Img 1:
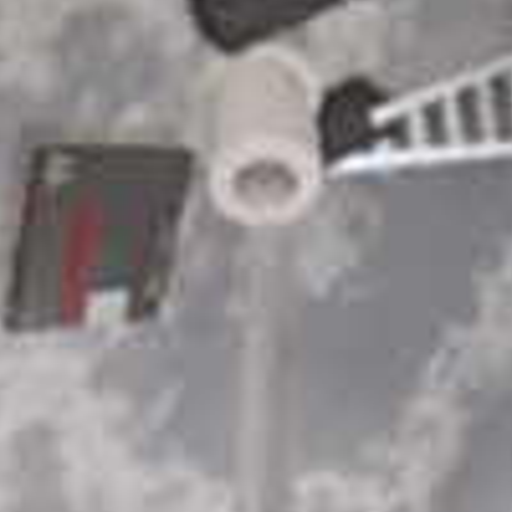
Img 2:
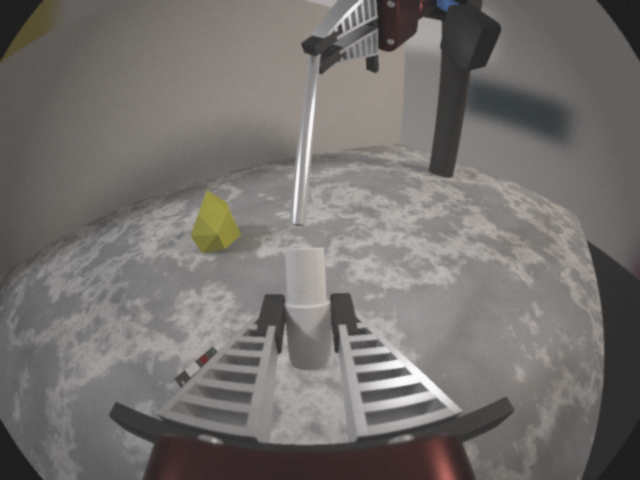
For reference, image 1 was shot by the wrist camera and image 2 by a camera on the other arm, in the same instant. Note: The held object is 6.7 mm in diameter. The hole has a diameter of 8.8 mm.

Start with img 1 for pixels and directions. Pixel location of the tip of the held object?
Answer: (268, 242)

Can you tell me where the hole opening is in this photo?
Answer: (265, 184)

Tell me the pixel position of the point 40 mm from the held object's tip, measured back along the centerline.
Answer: (264, 462)

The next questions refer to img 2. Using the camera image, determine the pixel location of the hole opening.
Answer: (304, 248)

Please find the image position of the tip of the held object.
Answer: (298, 225)

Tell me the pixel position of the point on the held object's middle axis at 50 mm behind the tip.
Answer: (307, 122)

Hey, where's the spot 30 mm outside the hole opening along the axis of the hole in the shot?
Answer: (301, 176)

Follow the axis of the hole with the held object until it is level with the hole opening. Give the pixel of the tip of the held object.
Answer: (299, 249)

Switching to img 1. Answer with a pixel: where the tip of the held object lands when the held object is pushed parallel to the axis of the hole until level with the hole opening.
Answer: (264, 196)

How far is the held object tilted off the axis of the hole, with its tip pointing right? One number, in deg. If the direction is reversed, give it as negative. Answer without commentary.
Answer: +4

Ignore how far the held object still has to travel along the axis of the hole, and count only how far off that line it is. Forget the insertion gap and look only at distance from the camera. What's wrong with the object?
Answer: Too far from the camera.

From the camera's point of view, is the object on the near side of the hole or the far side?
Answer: The far side.

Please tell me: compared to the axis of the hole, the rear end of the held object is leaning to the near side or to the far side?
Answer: Near side

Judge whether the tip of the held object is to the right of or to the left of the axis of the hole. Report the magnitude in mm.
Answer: Left, 0.2 mm

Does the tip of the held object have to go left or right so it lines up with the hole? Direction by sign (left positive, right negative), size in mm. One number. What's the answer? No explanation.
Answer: -0.2

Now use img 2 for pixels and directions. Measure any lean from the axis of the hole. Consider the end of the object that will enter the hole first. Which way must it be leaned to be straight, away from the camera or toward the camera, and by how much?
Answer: Away from the camera, 3°
